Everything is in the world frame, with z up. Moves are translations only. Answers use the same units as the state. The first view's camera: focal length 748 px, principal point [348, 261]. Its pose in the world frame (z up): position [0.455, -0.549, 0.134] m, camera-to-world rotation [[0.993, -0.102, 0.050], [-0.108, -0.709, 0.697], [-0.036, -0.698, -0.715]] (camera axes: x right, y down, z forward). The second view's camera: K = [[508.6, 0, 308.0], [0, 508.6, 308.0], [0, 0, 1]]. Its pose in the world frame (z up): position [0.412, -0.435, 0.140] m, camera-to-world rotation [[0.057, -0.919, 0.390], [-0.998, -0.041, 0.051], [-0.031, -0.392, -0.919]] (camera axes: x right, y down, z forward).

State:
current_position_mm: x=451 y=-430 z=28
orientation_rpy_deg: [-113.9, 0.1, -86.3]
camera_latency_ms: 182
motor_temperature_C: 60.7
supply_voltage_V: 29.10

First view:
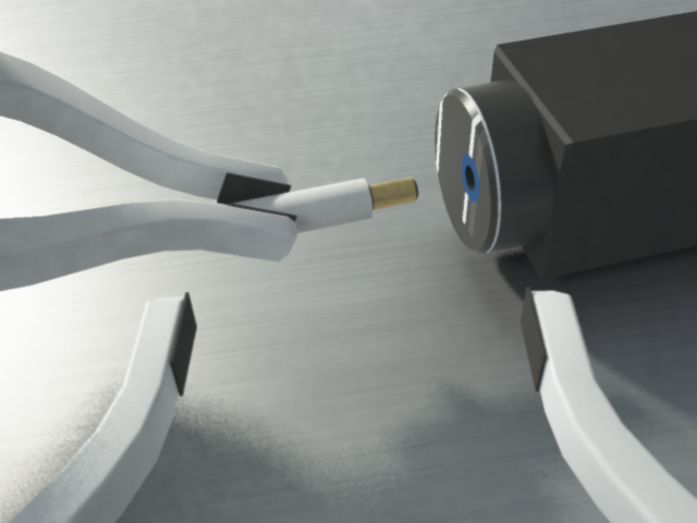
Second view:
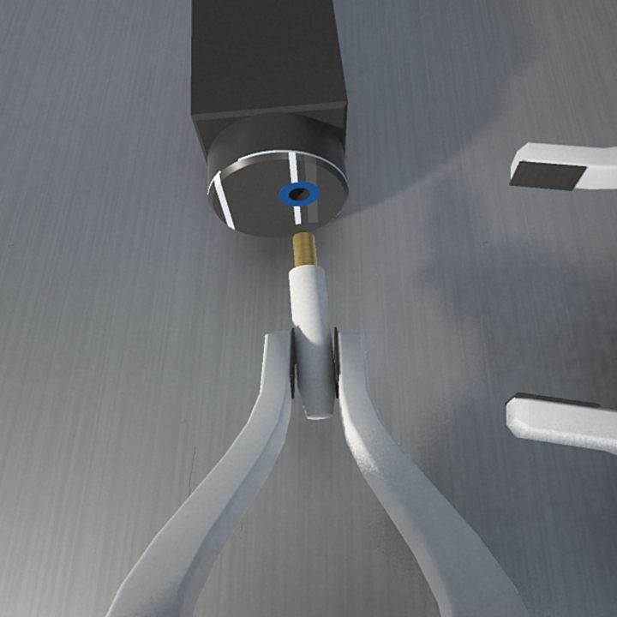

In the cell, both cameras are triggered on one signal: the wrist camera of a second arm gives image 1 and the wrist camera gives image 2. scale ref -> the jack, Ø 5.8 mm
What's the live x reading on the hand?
451 mm

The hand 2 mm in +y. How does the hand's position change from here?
x=0 y=2 z=0

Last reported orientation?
[-113.9, 0.1, -86.3]
